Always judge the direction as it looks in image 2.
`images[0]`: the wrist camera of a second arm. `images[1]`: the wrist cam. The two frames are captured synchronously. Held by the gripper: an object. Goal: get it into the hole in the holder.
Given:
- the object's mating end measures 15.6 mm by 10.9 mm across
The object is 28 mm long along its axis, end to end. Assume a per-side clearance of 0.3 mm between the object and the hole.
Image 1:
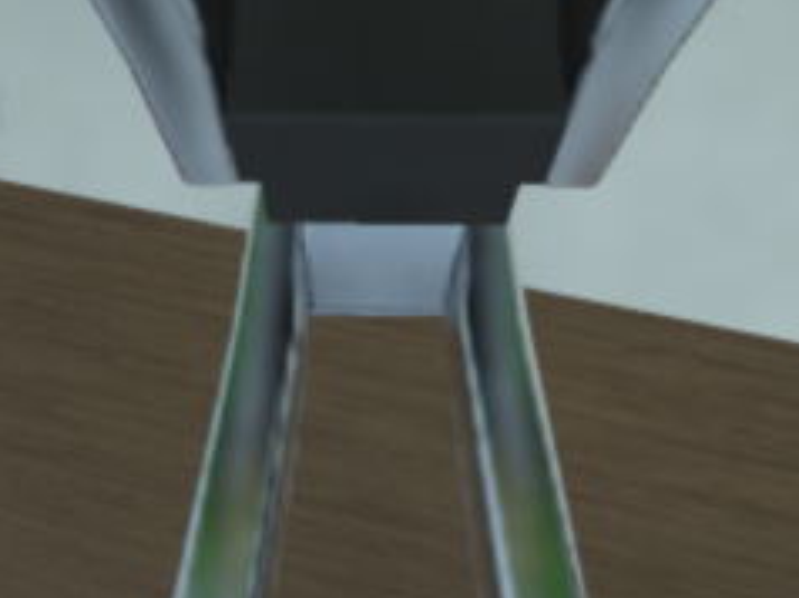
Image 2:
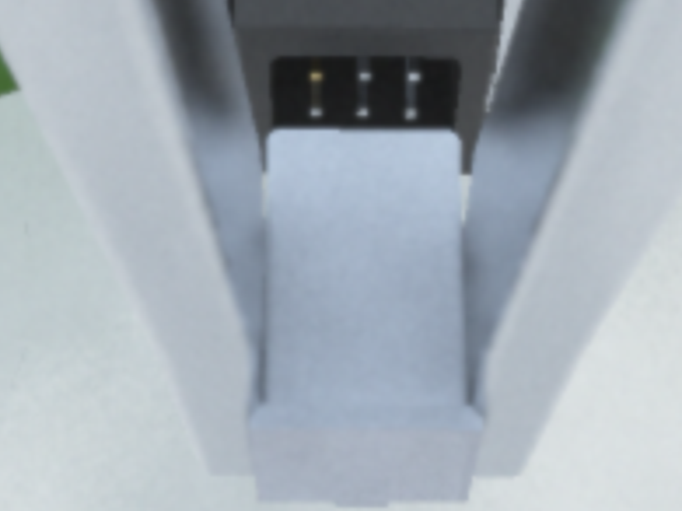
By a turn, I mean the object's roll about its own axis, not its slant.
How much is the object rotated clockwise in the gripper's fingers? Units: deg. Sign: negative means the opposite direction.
0
